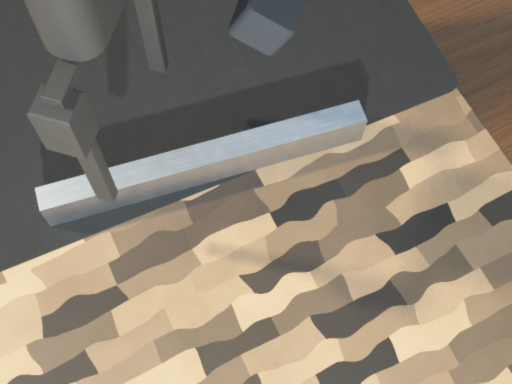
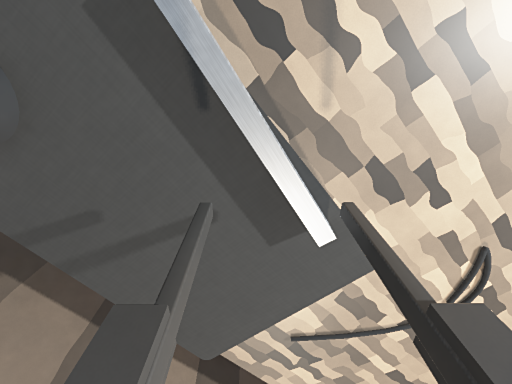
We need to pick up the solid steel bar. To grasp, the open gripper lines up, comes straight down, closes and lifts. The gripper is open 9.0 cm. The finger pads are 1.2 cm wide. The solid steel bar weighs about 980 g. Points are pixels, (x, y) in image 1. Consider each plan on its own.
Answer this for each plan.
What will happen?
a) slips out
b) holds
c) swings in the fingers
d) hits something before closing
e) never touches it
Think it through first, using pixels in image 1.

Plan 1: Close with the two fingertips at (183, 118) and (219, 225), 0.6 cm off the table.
Way in: clear.
The fingers overlap it by 2.3 cm from their tips.
Width at the pads: 1.7 cm
Once gripped, the pads press on it head-on.
Weight: about 980 g
Center of mass: (206, 162), 0.5 cm horizontally from the middle of where it's gripped
The pads can hold that.
Answer: b

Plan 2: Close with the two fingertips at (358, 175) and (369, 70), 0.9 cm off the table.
Way in: clear.
The fingers overlap it by 2.1 cm from their tips.
They meet a corner or a slope.
That's too steep for friction to hold.
Answer: a
